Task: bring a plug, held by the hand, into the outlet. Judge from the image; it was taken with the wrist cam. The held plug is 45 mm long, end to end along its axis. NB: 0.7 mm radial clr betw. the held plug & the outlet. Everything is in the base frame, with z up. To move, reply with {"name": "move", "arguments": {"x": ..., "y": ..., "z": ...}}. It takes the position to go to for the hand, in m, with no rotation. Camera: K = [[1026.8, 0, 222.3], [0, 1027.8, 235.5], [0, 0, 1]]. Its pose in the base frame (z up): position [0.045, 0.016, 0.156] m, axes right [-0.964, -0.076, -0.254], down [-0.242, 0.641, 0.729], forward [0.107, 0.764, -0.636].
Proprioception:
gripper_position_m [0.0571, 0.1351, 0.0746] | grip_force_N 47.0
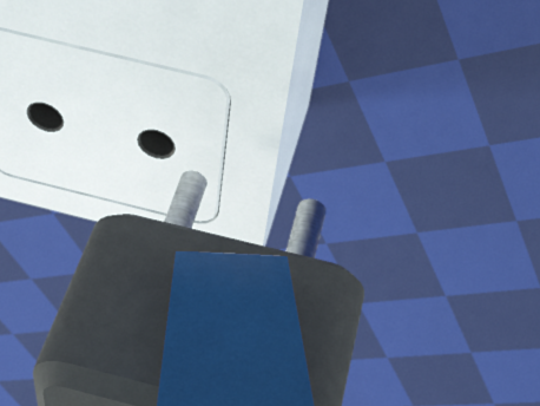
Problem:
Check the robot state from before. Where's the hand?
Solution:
[0.0571, 0.1351, 0.0746]
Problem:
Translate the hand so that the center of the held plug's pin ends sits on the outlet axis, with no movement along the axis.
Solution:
{"name": "move", "arguments": {"x": 0.0842, "y": 0.1357, "z": 0.0746}}
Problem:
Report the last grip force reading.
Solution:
47.0 N
